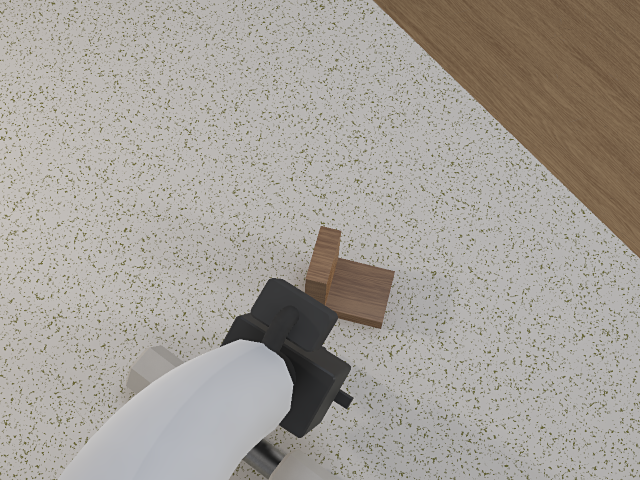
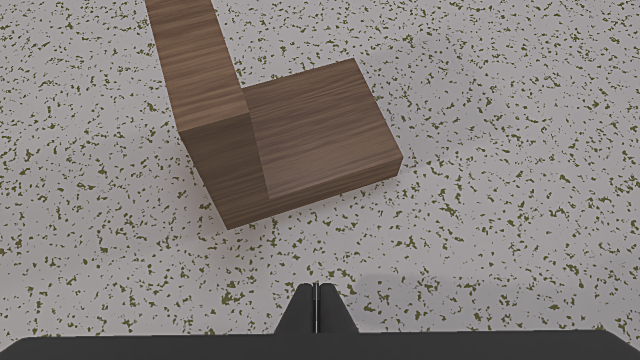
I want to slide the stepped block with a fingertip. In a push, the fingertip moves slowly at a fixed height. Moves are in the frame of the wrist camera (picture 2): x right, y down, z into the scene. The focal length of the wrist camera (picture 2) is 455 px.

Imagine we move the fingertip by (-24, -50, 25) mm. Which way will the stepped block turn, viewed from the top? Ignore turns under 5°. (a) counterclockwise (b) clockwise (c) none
b
